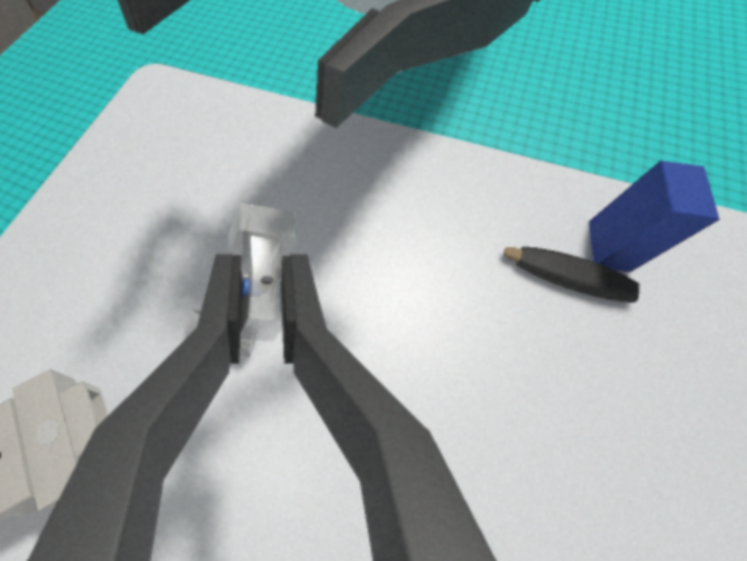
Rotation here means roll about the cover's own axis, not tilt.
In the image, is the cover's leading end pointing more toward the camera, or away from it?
away
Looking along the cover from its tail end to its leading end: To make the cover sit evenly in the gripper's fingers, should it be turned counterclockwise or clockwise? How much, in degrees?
counterclockwise, 14°
